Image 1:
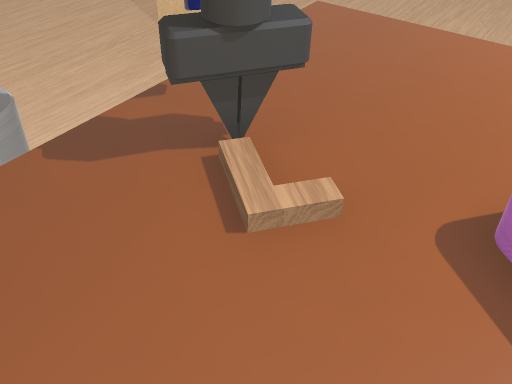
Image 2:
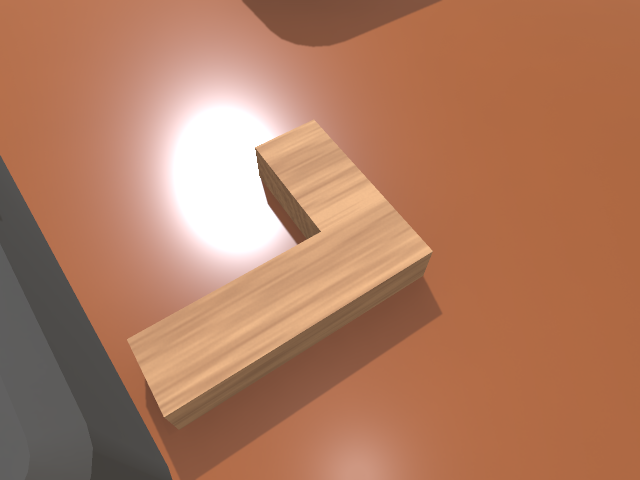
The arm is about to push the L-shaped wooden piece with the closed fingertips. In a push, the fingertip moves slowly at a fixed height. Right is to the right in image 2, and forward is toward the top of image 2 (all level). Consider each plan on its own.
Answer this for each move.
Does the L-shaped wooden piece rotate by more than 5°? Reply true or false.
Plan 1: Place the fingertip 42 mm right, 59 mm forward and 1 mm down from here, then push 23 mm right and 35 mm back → true
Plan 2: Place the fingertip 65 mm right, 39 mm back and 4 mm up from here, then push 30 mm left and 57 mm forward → true
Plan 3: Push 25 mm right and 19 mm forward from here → false
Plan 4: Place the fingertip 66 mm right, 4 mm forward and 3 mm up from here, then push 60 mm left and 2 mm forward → true
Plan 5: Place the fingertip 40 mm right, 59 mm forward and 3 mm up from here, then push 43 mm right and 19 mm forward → true
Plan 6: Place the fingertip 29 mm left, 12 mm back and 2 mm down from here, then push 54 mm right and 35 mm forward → false
